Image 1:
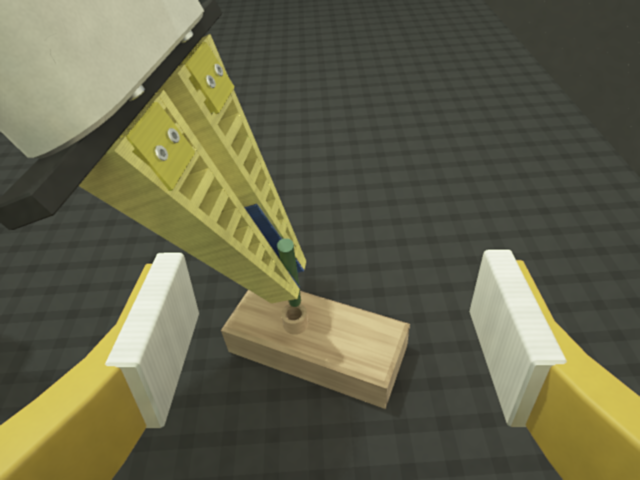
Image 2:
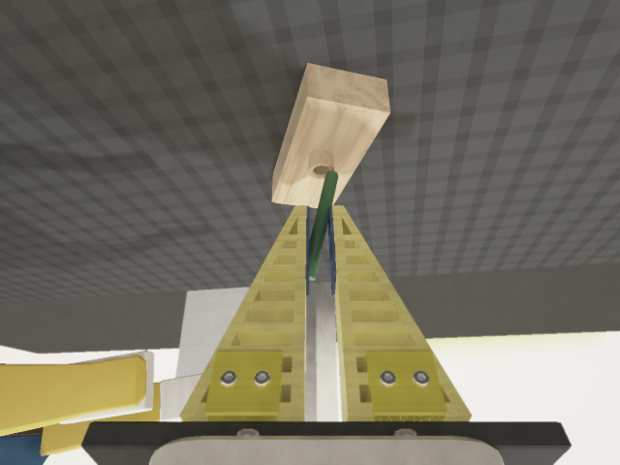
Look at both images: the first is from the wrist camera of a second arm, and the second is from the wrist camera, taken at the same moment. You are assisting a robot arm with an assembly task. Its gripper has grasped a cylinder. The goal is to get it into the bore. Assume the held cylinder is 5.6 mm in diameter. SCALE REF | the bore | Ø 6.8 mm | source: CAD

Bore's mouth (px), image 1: (294, 312)
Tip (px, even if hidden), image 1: (295, 303)
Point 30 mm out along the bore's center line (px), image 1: (286, 265)
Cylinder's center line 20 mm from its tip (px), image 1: (291, 282)
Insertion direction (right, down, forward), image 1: [0.05, 0.70, 0.71]
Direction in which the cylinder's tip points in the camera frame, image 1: [0.01, 0.53, 0.85]
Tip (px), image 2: (333, 171)
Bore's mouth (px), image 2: (321, 171)
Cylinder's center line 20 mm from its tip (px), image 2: (323, 213)
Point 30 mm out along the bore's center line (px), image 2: (322, 235)
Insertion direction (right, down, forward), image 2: [0.00, -0.90, 0.44]
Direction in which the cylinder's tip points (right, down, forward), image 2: [0.22, -0.90, 0.37]
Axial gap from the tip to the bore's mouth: 0 mm
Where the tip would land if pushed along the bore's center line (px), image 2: (333, 170)
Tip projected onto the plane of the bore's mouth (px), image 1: (295, 303)
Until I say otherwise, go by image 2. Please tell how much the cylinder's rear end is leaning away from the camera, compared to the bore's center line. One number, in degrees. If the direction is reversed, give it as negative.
3
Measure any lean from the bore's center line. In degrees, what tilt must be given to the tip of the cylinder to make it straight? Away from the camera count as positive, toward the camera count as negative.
+3°
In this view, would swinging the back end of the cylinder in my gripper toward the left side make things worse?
Yes
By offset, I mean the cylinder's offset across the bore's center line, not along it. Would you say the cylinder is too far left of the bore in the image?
No
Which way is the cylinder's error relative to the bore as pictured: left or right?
Right
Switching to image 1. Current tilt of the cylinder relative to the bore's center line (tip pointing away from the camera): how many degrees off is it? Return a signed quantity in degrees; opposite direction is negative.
13
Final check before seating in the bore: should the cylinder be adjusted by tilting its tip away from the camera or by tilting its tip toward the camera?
It should be adjusted by tilting its tip 13° toward the camera.
